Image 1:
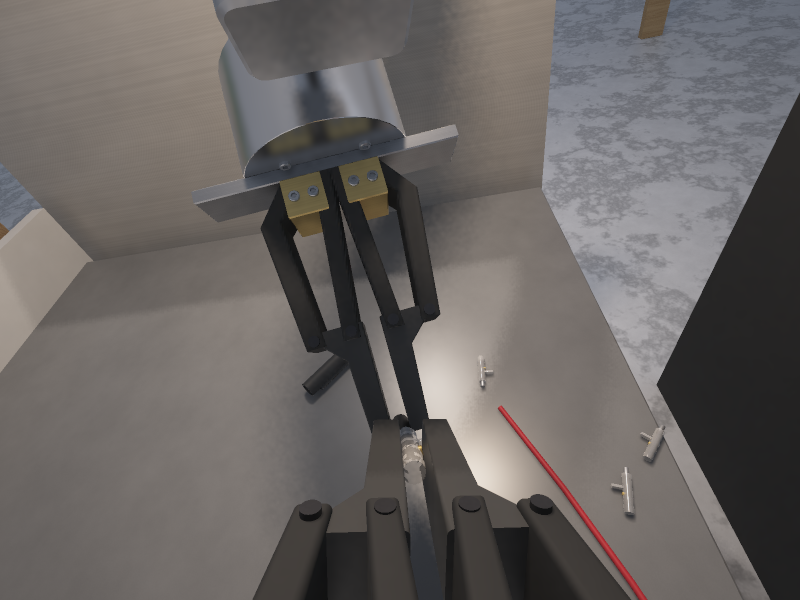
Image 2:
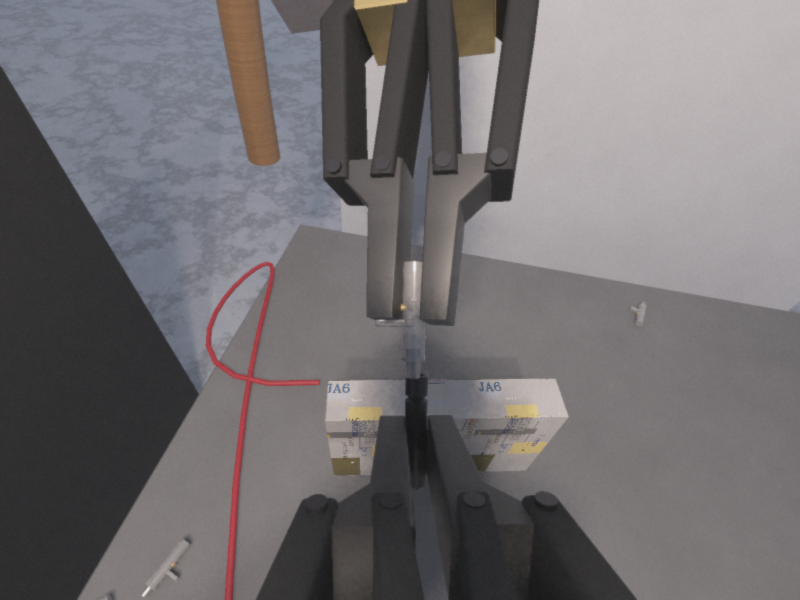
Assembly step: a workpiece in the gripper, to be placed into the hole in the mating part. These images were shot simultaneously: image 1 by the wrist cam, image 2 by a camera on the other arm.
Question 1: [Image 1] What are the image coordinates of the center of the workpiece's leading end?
(405, 432)
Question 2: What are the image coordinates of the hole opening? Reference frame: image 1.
(405, 450)
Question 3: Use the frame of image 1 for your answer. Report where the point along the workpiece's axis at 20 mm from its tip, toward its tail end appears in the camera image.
(410, 453)
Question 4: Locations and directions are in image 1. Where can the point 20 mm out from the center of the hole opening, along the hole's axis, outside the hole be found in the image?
(410, 473)
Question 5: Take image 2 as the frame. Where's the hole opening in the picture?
(416, 374)
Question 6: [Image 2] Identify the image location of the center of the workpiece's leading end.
(412, 377)
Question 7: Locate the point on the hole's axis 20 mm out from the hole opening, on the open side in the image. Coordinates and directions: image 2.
(417, 311)
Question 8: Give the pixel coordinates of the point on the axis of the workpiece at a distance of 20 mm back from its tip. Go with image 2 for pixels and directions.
(414, 309)
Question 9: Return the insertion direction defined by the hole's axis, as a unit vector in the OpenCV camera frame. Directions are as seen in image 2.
[-0.02, 1.00, 0.04]
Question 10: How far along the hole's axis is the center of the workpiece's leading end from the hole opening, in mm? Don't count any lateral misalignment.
1 mm
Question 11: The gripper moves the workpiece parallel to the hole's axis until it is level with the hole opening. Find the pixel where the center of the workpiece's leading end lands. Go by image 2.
(412, 379)
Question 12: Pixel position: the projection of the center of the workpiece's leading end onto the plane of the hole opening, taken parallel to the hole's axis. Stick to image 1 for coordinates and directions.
(405, 431)
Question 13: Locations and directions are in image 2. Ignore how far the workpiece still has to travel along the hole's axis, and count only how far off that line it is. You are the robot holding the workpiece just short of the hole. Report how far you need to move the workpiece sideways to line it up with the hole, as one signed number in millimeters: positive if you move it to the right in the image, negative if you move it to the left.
+1 mm
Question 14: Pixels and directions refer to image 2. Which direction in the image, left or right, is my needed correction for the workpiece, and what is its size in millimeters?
Right, 1 mm
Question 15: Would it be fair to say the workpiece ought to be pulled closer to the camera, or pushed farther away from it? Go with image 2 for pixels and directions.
pushed
